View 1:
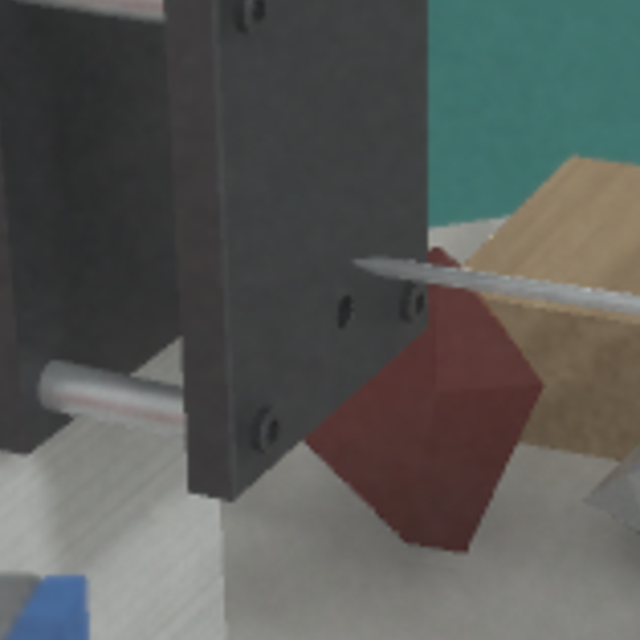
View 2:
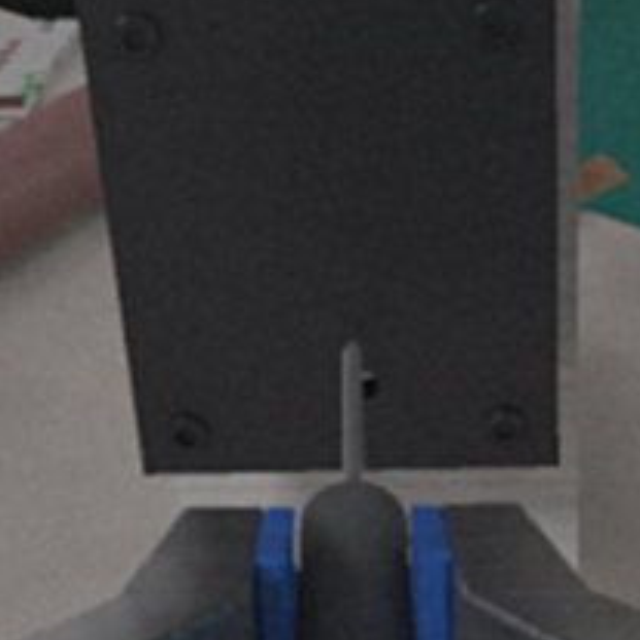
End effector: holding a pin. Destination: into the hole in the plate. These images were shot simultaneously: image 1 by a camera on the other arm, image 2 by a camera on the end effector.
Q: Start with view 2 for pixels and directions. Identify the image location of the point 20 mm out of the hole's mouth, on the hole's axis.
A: [347, 486]
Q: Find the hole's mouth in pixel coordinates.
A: [361, 386]
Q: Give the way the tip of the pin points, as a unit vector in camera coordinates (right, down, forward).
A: [-0.01, -0.55, 0.84]
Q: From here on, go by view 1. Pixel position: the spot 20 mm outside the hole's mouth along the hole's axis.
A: [528, 347]
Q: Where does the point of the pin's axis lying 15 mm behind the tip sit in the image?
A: [494, 283]
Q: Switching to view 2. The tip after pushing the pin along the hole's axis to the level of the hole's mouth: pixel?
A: [353, 335]
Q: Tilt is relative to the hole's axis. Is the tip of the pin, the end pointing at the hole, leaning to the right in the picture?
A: No
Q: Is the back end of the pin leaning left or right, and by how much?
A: Right, 4.0°
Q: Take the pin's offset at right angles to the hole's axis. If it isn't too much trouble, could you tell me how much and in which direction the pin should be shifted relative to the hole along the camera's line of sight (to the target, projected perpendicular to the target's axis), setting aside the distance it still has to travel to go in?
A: 5.7 mm away from the camera
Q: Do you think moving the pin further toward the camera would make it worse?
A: Yes
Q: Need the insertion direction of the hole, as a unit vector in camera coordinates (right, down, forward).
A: [0.06, -0.55, 0.83]
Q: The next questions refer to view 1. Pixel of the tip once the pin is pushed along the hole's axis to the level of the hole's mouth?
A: [342, 260]
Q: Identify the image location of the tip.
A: [352, 262]
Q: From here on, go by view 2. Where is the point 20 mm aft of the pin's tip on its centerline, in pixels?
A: [353, 437]
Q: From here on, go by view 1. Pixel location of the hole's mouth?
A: [345, 312]
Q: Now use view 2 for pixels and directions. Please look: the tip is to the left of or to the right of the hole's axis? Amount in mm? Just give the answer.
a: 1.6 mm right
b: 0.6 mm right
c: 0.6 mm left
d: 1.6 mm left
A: d
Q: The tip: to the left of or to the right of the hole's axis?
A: Left
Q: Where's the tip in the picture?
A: [352, 340]
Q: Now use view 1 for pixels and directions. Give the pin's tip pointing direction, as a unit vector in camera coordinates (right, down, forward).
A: [-0.93, -0.18, 0.31]
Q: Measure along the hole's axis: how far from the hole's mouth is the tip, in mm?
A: 1.1 mm
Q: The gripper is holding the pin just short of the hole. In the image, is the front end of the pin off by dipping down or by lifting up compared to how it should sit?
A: down
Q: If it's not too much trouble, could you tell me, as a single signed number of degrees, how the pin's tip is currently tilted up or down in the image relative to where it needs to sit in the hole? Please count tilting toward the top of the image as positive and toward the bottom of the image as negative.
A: -1.8°
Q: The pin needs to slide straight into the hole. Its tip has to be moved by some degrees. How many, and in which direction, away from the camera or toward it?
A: 3.7 degrees, away from the camera.
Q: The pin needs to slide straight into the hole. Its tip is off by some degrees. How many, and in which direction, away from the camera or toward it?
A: 3.7 degrees, toward the camera.
